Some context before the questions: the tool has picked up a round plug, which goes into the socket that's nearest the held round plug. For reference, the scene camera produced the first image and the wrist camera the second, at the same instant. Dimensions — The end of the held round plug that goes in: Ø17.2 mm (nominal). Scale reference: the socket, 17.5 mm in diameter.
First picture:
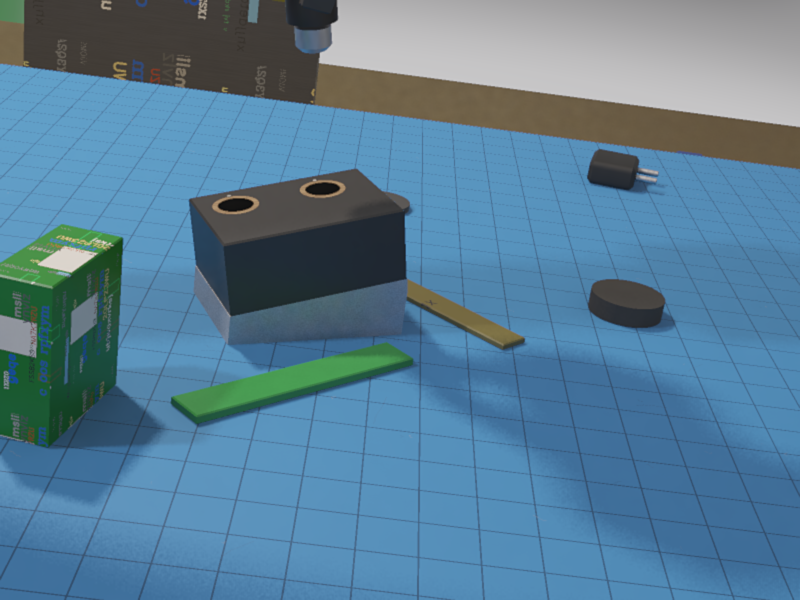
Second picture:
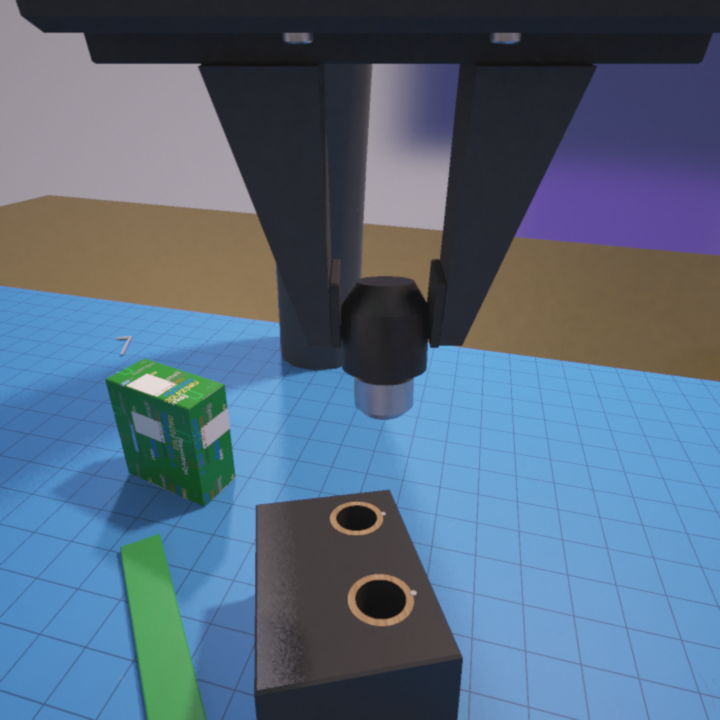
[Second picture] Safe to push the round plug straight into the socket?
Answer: Yes. It's lined up and straight, so slide it straight in.
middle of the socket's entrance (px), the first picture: [322, 188]
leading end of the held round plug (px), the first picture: [314, 49]
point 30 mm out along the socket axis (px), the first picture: [319, 131]
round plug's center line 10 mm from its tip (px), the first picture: [312, 28]
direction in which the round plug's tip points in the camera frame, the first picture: [0.04, 0.89, 0.46]
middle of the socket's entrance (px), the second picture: [380, 598]
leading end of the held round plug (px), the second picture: [383, 411]
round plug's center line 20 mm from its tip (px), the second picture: [384, 345]
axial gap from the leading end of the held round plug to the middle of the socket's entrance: 70.1 mm
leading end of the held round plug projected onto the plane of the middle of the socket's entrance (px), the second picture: [380, 598]
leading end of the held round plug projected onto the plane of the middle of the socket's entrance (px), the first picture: [322, 188]
